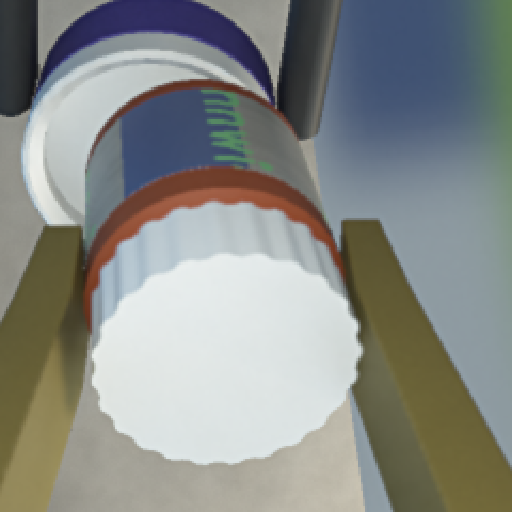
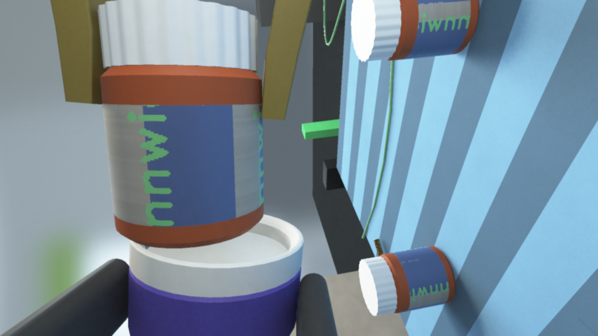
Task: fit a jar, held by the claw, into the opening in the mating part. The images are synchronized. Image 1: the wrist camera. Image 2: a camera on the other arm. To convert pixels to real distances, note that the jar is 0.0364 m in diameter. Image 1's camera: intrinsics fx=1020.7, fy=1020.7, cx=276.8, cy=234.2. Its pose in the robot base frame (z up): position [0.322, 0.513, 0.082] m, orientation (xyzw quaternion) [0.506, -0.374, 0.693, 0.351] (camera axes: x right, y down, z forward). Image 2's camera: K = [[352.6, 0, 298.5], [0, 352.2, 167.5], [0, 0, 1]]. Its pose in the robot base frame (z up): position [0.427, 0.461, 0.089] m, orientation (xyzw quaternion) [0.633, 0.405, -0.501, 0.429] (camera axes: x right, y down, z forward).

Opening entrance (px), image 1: (153, 169)
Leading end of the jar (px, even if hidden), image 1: (195, 173)
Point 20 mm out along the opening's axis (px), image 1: (148, 238)
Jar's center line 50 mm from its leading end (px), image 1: (228, 364)
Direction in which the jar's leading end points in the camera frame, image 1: [-0.15, -0.54, 0.83]
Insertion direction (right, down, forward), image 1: [-0.06, -0.58, 0.81]
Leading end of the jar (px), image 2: (194, 222)
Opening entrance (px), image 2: (221, 231)
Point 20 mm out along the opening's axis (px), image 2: (225, 156)
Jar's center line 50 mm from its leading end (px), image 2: (182, 18)
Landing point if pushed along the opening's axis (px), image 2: (193, 230)
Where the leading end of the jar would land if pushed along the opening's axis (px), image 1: (195, 166)

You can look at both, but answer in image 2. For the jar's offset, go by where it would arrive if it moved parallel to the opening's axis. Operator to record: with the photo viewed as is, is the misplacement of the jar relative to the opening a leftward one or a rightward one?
Leftward

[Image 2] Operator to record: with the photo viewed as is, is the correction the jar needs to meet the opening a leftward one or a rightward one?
Rightward

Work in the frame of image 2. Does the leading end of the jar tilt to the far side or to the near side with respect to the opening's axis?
Far side

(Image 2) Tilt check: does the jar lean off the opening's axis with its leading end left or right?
Right

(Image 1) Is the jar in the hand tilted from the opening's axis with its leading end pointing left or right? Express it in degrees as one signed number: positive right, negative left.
-4.8

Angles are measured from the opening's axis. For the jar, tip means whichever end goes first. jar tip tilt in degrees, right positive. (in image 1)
-4.8
